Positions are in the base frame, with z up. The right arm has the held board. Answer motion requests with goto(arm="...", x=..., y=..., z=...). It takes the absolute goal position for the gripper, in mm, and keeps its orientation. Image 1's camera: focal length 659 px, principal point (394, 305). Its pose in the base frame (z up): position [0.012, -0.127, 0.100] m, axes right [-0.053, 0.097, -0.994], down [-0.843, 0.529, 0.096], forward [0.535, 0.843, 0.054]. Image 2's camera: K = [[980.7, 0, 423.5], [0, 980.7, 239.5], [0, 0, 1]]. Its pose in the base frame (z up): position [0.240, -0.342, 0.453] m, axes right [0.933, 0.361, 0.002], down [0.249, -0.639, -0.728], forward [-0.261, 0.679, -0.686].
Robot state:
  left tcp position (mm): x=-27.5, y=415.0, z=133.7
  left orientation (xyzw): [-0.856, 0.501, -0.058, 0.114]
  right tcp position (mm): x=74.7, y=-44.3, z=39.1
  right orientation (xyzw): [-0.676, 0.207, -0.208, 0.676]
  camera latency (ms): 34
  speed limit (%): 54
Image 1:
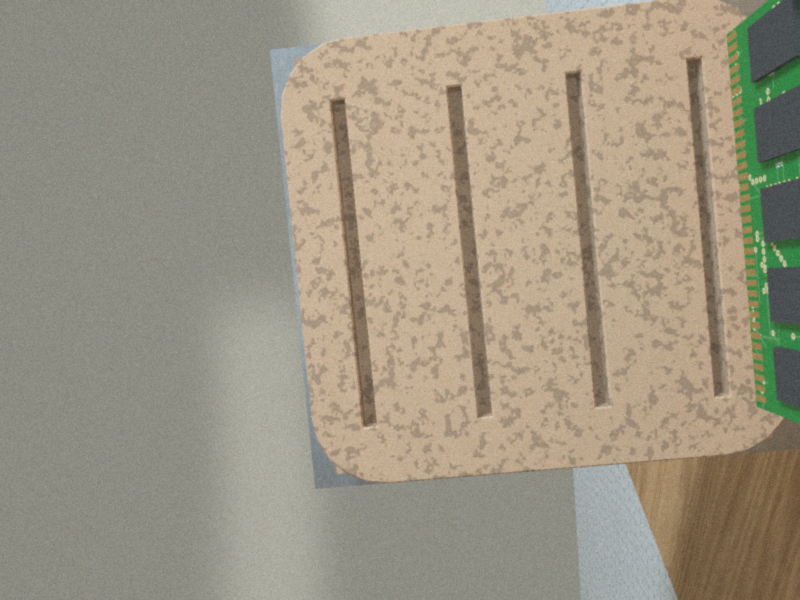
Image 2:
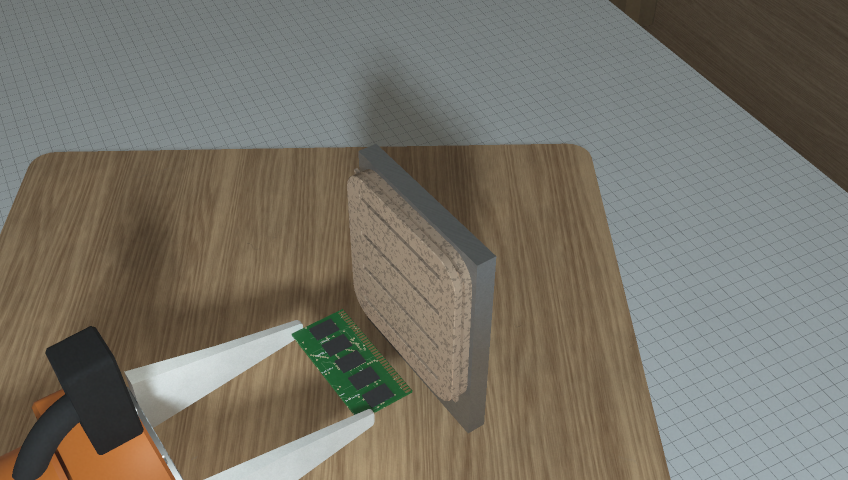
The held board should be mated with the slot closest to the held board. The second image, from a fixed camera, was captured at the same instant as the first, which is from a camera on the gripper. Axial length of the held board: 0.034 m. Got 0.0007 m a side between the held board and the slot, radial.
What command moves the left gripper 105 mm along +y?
goto(arm="left", x=-27.5, y=520.0, z=133.7)

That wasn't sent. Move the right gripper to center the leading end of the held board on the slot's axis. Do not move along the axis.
goto(arm="right", x=74.7, y=-44.3, z=39.5)
